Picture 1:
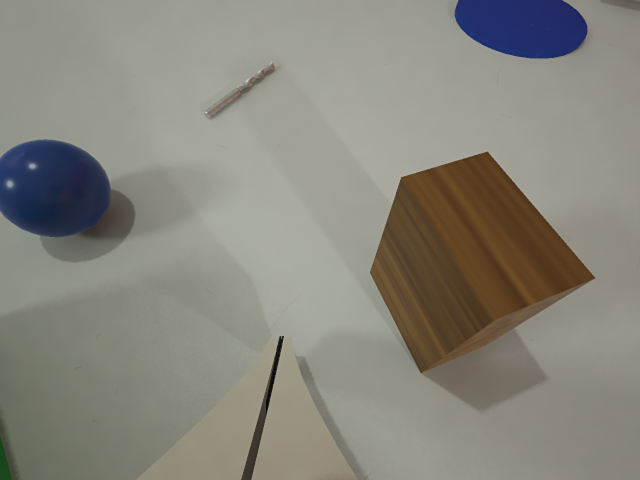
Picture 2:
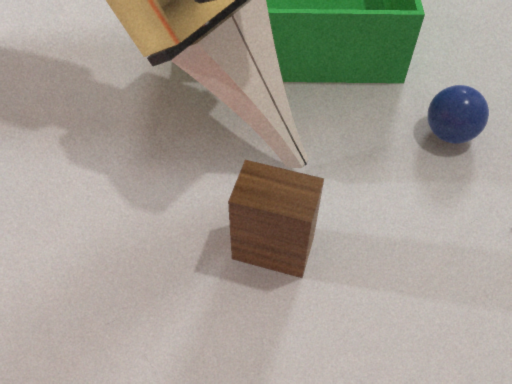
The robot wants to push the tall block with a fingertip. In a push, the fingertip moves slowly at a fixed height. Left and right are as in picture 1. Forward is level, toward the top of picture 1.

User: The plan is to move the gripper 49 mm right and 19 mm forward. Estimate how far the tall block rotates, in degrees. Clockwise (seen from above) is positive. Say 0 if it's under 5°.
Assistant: 0
